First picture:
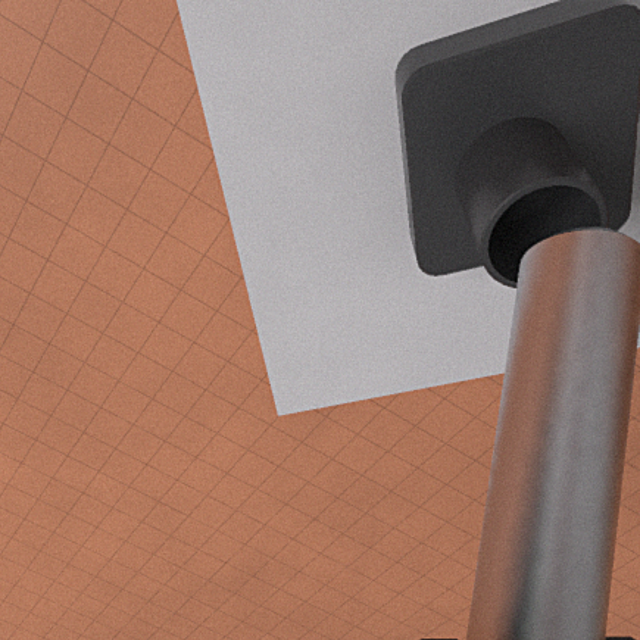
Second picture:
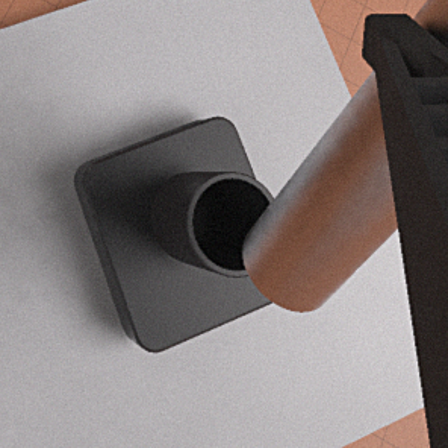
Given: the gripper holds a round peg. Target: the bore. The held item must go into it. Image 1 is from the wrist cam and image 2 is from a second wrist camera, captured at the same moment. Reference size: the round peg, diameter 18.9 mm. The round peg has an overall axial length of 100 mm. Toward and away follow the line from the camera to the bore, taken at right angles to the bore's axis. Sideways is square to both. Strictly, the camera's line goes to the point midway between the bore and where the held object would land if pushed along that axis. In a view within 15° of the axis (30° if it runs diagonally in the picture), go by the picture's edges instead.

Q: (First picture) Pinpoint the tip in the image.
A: (582, 253)
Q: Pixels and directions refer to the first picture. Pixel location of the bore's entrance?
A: (543, 236)
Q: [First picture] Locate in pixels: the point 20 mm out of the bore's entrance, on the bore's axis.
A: (569, 286)
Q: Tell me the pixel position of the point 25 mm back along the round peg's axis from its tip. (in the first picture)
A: (565, 386)
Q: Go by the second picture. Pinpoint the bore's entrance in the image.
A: (234, 223)
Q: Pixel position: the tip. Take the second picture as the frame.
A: (283, 269)
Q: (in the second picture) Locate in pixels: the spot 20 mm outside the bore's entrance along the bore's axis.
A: (268, 229)
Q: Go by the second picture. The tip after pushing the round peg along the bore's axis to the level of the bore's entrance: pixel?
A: (242, 259)
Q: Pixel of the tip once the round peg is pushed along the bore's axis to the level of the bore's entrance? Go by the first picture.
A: (551, 197)
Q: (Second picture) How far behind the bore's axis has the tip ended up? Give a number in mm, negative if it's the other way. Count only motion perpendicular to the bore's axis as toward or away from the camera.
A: 2.8
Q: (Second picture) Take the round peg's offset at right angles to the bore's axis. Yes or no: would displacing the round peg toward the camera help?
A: Yes
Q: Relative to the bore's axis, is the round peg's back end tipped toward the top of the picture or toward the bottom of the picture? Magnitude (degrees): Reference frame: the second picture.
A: 32° up
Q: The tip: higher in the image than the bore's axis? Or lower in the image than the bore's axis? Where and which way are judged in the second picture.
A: lower
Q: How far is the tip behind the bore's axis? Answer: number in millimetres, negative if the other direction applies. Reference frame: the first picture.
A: -6.6
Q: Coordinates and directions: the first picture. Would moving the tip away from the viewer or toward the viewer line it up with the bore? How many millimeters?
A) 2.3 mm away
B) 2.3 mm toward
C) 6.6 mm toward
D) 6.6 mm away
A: D
